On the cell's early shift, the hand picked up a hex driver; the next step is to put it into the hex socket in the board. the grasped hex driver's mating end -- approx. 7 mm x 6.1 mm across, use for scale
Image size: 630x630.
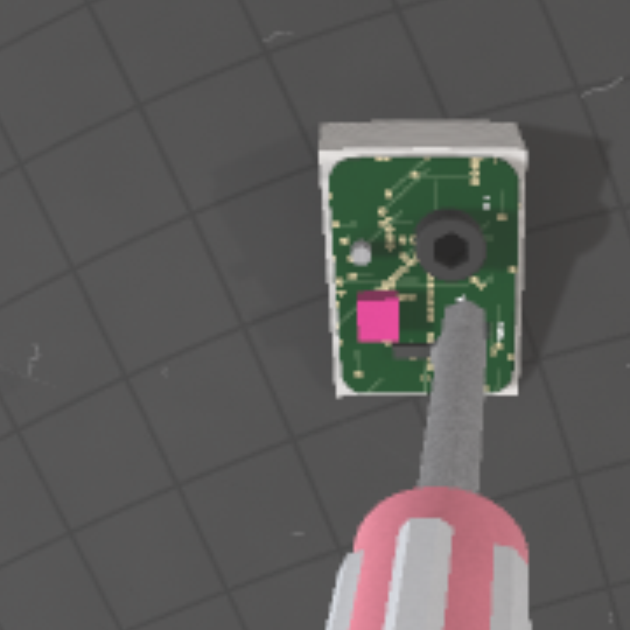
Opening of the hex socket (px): (451, 250)
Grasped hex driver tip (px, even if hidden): (465, 317)
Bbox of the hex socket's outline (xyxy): [433, 233, 469, 268]
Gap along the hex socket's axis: 41.2 mm
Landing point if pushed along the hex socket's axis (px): (448, 248)
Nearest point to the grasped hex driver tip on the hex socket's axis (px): (469, 320)

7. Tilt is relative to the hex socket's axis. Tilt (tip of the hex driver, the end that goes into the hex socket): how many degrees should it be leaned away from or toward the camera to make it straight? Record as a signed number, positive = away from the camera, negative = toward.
3.2°

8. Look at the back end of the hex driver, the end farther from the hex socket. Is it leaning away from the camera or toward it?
Away
